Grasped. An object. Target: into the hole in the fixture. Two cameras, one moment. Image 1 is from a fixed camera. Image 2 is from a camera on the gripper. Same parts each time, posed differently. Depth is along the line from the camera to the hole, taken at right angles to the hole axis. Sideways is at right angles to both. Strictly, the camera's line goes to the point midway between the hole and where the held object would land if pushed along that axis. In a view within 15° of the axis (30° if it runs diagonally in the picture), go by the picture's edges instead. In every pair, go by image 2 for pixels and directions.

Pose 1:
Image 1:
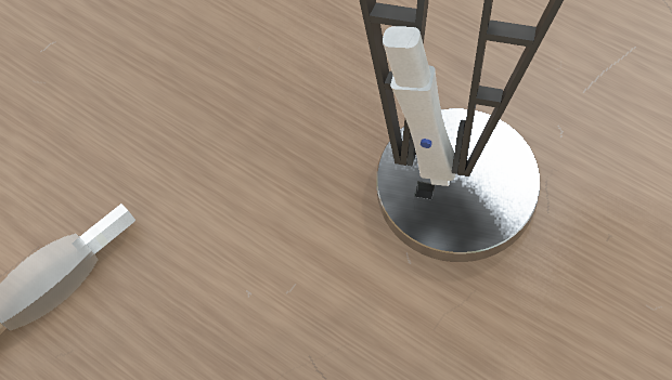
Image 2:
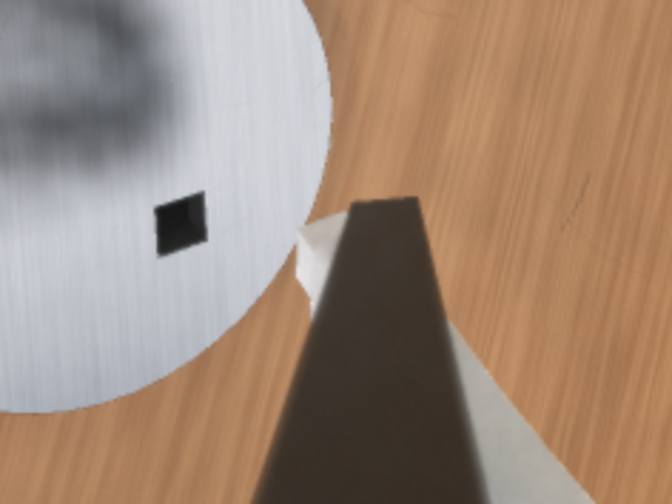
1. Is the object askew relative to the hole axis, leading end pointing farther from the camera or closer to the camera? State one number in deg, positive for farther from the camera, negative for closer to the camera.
-8
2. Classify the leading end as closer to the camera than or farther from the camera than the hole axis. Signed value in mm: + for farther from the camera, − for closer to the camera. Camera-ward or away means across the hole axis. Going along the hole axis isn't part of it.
-1.6
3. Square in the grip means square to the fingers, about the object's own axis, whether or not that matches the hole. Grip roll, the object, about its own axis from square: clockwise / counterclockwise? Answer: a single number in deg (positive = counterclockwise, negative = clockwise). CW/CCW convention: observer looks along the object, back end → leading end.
0
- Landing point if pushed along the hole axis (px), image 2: (231, 154)

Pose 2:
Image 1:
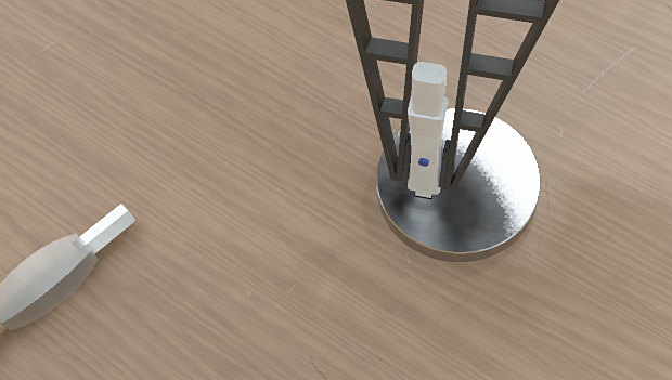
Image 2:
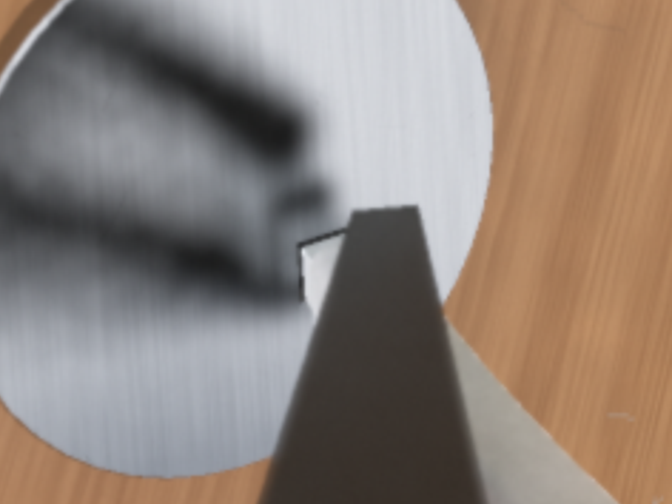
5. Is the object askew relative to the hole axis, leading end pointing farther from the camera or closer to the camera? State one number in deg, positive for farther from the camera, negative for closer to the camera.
0
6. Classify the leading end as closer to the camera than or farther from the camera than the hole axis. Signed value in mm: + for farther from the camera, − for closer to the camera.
0.0
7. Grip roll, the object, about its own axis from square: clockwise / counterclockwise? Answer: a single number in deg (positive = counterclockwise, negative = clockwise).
0
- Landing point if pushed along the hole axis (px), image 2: (326, 263)
